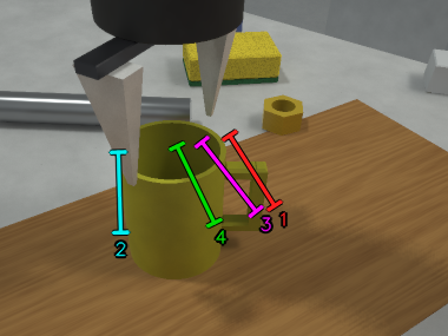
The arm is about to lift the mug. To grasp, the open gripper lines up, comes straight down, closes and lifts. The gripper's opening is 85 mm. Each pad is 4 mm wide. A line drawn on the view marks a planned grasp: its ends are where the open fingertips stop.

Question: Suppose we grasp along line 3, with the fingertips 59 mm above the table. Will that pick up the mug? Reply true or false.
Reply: true
